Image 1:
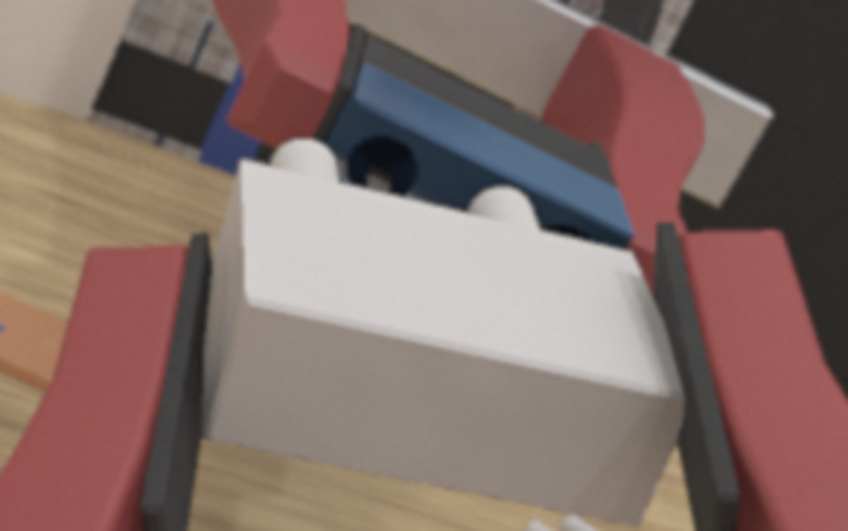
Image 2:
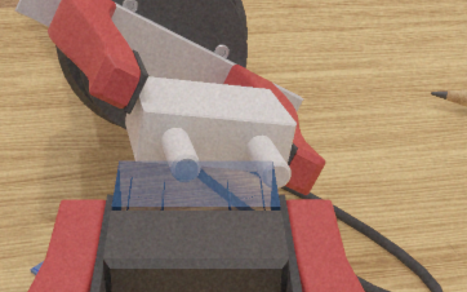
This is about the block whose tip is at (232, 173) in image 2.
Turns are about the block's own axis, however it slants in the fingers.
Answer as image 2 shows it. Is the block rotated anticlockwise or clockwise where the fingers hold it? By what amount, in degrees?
19° anticlockwise
